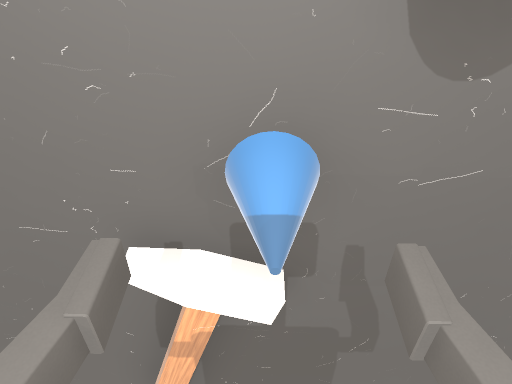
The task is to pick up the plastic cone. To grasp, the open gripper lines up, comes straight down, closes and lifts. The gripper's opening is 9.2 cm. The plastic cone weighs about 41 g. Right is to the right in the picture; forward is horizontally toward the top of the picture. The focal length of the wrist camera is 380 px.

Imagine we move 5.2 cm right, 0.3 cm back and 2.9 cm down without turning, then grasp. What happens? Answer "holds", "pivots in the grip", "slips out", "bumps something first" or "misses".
bumps something first
